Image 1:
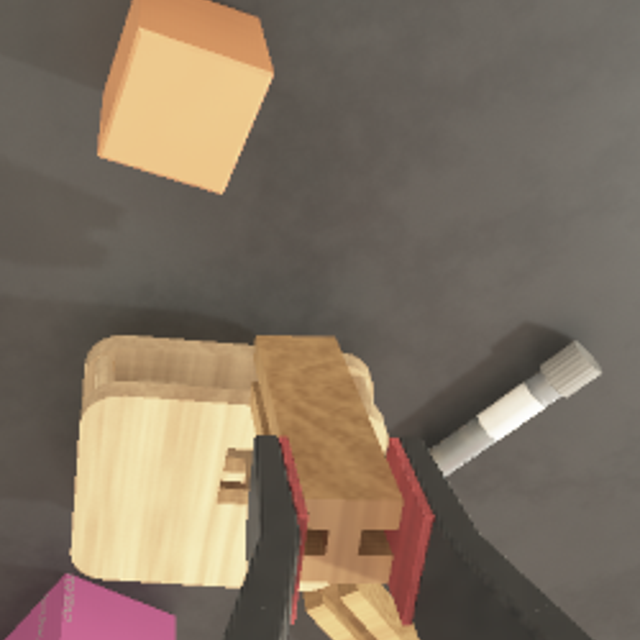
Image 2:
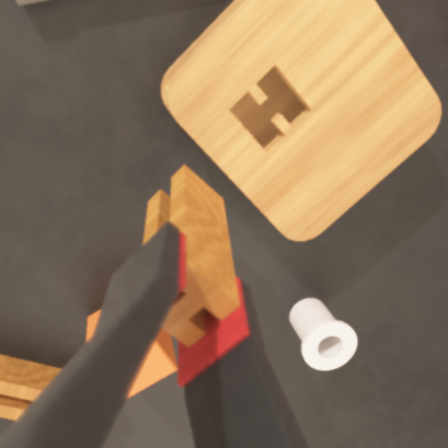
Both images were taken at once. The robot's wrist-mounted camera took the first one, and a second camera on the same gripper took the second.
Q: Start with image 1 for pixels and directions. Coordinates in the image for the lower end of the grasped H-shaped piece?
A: (291, 371)

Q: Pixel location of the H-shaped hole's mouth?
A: (259, 479)

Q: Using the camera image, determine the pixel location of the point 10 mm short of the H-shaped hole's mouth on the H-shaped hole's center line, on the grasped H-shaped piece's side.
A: (263, 506)

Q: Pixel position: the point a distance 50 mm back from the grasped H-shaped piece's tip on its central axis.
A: (329, 497)

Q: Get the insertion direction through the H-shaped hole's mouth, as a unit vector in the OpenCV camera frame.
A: [-0.01, -0.63, 0.78]

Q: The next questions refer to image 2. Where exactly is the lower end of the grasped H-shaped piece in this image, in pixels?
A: (185, 200)

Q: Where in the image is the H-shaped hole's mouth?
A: (271, 110)

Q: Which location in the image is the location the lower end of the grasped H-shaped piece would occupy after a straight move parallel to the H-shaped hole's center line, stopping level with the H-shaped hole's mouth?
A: (183, 195)

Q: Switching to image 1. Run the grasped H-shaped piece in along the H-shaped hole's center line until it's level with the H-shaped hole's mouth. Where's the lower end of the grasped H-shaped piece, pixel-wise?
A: (288, 357)

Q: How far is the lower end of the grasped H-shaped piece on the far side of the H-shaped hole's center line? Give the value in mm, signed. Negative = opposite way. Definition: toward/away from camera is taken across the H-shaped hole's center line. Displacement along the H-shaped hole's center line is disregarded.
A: -40.1

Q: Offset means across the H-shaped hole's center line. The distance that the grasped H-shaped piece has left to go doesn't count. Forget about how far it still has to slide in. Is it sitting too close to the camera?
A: Yes

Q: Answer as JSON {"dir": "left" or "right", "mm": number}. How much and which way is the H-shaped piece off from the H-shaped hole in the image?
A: {"dir": "right", "mm": 12.0}

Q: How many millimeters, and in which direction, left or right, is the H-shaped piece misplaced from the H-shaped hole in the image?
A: 12.0 mm, right

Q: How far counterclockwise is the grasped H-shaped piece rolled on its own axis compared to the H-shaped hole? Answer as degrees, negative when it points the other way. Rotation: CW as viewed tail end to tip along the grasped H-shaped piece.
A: 4

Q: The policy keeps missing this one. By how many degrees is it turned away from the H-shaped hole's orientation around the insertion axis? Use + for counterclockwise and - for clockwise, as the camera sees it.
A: 4°

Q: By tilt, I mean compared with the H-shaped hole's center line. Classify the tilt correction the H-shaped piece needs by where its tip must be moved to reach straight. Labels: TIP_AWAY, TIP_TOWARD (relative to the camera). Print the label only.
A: TIP_TOWARD

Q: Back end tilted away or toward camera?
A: toward

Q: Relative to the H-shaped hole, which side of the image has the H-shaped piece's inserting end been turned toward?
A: Left
